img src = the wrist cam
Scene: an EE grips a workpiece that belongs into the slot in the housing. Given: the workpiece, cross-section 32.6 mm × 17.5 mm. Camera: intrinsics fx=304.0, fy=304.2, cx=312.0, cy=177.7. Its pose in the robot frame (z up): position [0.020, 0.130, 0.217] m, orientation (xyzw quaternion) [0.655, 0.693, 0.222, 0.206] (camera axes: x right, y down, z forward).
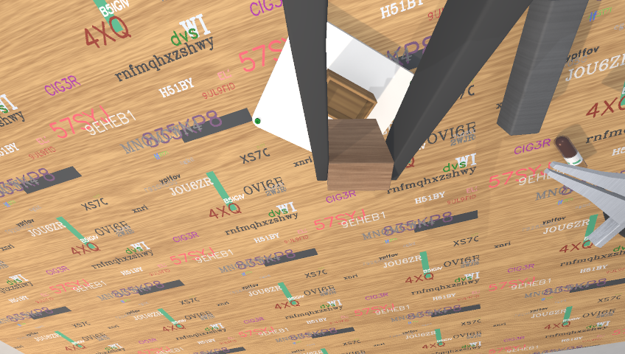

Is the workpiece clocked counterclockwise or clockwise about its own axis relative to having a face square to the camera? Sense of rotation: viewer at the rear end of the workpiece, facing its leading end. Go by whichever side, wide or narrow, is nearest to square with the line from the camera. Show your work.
Across its leading end, its midline runs from (324, 131) to (374, 131)
Square to the camera, that would run from (325, 137) to (374, 124)
So it's rolled about 15° clockwise
=> Clockwise
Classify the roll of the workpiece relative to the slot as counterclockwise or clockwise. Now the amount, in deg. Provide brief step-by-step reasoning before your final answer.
Across its leading end, its midline runs from (324, 131) to (374, 131)
Matched to the slot, that would run from (327, 120) to (370, 141)
So it's rolled about 28° counterclockwise
=> Counterclockwise, 28°
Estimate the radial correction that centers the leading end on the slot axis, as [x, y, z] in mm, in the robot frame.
[-1.3, 0.2, 0.0]
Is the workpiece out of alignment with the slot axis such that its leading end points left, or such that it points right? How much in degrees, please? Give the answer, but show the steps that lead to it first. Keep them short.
Leading end at (349, 131)
50 mm back along its center line: (359, 174)
If it were straight, that would be at (359, 174)
The difference has a component of 0.0 px right
At about 1.95 px/mm, that's 0.0 / 1.95 = 0.0 mm
Its rear end leans asin(0.0 / 50) = 0° that way
=> 0°
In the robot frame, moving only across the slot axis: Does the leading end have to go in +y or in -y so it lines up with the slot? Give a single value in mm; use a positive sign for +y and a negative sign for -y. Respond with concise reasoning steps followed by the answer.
Move right ≈ 0.6 mm, along [-0.33, 0.94, 0.00]
Move away from the camera ≈ -1.1 mm, along [0.94, 0.33, 0.00]
y: 0.6 × 0.94 + -1.1 × 0.33 = 0.2 mm
=> 0.2
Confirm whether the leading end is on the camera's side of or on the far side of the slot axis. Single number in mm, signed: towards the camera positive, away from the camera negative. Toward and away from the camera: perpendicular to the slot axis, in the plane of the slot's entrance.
-1.1
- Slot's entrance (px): (344, 105)
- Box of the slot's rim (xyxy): [314, 79, 374, 128]
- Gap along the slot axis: 41.2 mm
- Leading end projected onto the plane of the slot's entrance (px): (343, 106)
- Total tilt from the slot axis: 0°
